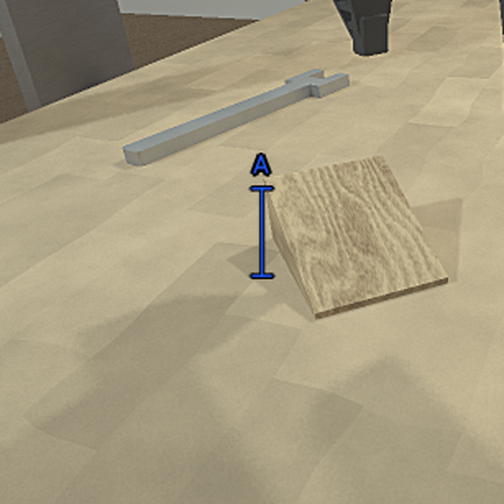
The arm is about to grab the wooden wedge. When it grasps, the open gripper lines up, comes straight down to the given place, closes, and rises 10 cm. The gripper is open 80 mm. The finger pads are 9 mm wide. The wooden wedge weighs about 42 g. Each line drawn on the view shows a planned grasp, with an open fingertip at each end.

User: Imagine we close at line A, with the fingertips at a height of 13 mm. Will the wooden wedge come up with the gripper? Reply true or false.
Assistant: false
